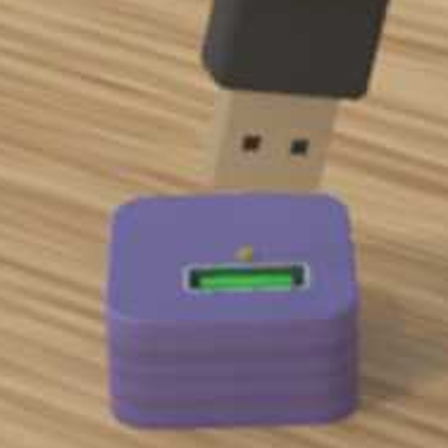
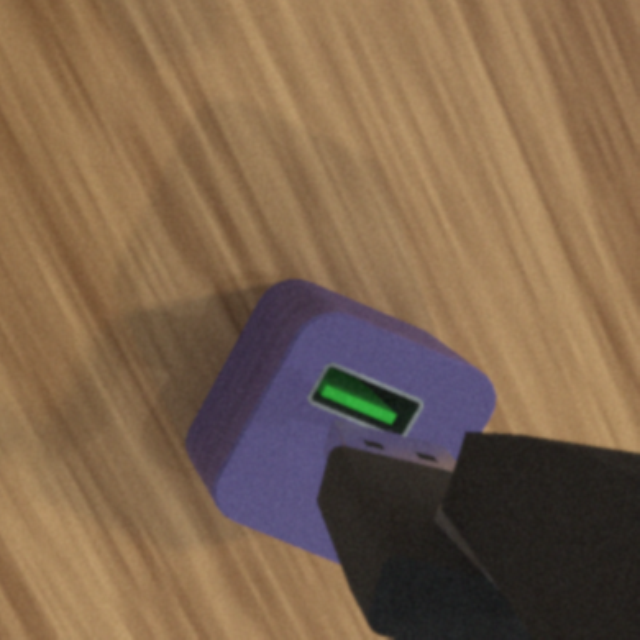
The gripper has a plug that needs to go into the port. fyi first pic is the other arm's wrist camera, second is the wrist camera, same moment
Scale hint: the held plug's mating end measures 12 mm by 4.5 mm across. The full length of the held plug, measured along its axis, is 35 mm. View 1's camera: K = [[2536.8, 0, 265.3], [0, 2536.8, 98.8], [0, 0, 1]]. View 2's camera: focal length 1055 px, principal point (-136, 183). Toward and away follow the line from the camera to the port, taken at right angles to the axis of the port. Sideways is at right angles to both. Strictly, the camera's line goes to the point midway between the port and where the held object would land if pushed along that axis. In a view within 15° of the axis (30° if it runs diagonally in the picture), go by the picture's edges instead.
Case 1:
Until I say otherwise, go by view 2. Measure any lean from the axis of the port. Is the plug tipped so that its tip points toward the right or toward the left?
Its tip points toward the right.

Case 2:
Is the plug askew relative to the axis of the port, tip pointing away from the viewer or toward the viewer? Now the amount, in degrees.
Away, 12°

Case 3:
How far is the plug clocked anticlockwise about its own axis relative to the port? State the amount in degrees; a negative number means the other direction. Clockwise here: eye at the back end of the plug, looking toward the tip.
14

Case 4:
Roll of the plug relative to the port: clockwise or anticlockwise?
Anticlockwise
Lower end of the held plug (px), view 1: (258, 184)
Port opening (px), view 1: (246, 277)
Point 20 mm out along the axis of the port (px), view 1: (241, 105)
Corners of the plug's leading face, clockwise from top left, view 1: (199, 170), (306, 178), (317, 198), (209, 190)
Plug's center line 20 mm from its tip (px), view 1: (298, 10)
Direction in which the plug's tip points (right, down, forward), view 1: [-0.21, 0.90, 0.38]
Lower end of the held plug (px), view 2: (382, 449)
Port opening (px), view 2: (365, 401)
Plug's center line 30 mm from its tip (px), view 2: (461, 586)
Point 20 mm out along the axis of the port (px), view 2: (449, 484)
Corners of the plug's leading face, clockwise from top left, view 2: (331, 418), (445, 444), (434, 481), (321, 454)
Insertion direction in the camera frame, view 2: [0.03, -0.23, 0.97]
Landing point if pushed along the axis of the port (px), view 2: (346, 411)
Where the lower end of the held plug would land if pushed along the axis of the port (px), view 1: (260, 268)

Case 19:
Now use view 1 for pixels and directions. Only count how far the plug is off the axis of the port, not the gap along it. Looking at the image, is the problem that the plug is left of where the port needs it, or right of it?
It's right of it.
